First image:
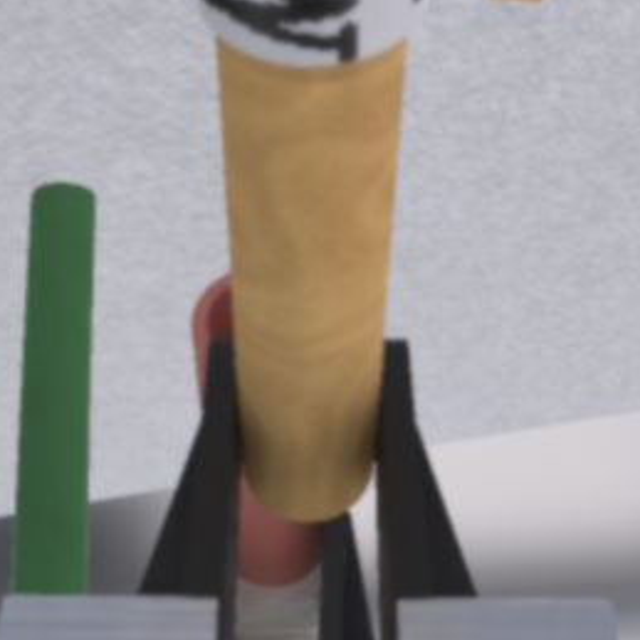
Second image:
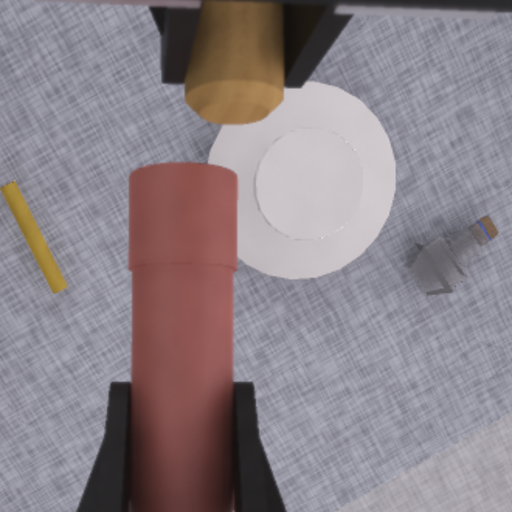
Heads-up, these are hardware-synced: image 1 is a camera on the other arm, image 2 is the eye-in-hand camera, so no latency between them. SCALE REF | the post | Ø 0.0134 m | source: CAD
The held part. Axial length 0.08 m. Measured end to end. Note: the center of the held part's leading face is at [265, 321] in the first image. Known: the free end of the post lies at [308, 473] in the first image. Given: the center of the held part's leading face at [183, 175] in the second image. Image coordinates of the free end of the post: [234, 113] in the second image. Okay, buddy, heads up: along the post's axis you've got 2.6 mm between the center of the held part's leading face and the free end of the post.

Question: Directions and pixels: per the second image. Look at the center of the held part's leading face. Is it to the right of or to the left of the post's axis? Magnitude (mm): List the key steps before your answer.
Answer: Leading end at [183, 175], post at [234, 113]
Gap along the axis ≈ 2.6 mm
Pushed straight on, it lands at [183, 159]
Its miss has a component of 50.4 px left
Scale that way ≈ 6.78 px/mm
Offset = 50.4 / 6.78 = 7.4 mm
Answer: Left, 7.4 mm
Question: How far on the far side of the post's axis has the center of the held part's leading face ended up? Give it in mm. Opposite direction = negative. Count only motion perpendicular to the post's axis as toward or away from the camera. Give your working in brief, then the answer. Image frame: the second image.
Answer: The second image: leading end at [183, 175], post at [234, 113]
The first image: leading end at [265, 321], post at [308, 473]
Let g be the gap along the axis, d the offset away from the second image's camera, and s the offset to the right in the second image
s ≈ -7.4 mm
In the second image it looks 9.5 mm out along the axis: 0.94 g + 0.33 d + 0.01 s = 9.5
In the first image it looks -17.5 mm out along the axis: 0.51 g - 0.85 d + 0.09 s = -17.5
Solving: g = 2.7 mm, d = 21.4 mm
Answer: 21.4
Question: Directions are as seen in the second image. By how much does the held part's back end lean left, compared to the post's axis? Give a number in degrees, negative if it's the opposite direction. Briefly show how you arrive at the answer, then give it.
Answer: Leading end at [183, 175]
50 mm back along its center line: [181, 490]
If it were straight, that would be at [182, 491]
The difference has a component of 1.5 px left
At about 6.41 px/mm, that's 1.5 / 6.41 = 0.2 mm
Its back end leans asin(0.2 / 50) = 0° that way
Answer: 0
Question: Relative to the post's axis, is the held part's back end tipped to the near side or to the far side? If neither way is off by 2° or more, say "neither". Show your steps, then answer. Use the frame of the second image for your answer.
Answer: If it were straight, the held part would be seen about 75° from end-on
It's seen about 76° from end-on
Its back end leans 76 - 75 = 1° to the far side, so its leading end points to the near side
Answer: neither
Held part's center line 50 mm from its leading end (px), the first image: [272, 522]
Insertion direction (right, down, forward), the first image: [0.00, -0.65, -0.76]
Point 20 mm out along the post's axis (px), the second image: [234, 260]
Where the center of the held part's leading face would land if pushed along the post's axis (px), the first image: [265, 307]
